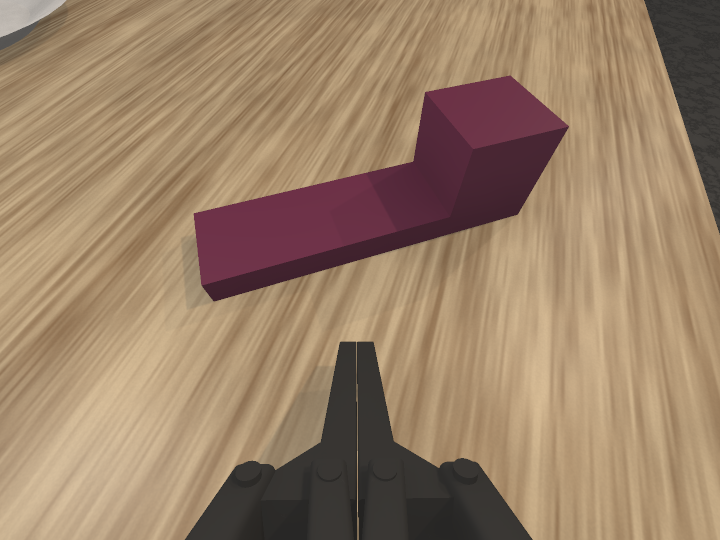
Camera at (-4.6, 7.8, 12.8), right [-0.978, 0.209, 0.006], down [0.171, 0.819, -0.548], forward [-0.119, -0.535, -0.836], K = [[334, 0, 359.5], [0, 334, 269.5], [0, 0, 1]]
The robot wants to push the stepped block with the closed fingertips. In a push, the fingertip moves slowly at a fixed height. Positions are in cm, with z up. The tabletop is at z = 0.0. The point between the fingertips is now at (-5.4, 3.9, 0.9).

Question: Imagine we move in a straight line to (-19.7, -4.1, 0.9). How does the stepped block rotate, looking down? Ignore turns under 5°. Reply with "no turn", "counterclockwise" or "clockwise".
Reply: no turn

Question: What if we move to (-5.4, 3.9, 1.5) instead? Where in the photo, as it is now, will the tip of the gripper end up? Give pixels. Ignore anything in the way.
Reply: (356, 351)

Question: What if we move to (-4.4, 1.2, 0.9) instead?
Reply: (317, 298)
